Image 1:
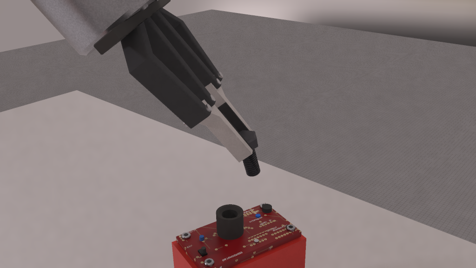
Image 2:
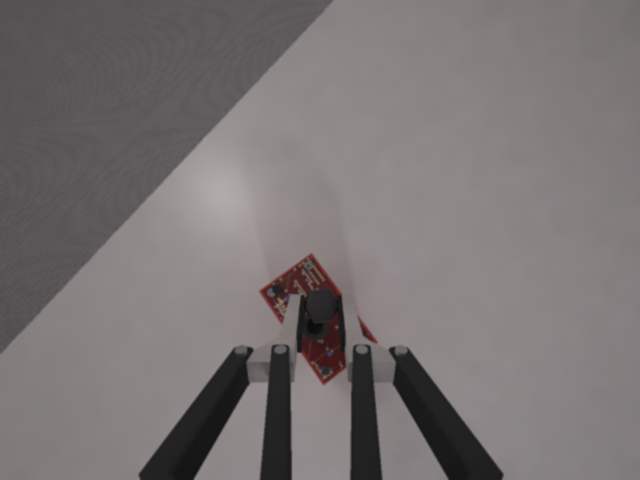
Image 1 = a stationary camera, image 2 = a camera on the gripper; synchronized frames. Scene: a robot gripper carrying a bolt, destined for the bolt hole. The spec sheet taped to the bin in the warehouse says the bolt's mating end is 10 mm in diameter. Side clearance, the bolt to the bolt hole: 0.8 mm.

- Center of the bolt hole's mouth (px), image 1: (229, 211)
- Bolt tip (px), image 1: (253, 172)
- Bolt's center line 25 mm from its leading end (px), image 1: (245, 142)
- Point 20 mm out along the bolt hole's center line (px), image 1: (228, 187)
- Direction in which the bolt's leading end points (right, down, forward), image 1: [0.23, 0.81, 0.54]
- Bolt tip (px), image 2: (313, 297)
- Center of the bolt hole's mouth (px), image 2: (314, 326)
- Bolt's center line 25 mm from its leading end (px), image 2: (320, 305)
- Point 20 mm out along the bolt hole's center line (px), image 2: (313, 327)
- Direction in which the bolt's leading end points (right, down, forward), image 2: [-0.16, 0.01, 0.99]
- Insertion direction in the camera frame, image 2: [0.00, 0.22, 0.98]
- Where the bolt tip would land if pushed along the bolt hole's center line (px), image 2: (315, 300)
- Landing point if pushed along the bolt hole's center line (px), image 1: (253, 212)
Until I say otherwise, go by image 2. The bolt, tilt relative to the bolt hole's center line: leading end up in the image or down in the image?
Up
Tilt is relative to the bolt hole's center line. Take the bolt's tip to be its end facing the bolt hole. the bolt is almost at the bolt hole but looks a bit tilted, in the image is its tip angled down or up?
its tip is angled up.
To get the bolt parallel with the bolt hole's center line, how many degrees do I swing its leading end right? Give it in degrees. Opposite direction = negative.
+9
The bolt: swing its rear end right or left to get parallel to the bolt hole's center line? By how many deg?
Left, 9°
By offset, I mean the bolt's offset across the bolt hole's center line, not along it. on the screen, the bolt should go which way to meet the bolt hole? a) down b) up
a
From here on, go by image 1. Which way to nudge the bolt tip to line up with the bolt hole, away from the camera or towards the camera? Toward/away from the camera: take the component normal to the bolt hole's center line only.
Away
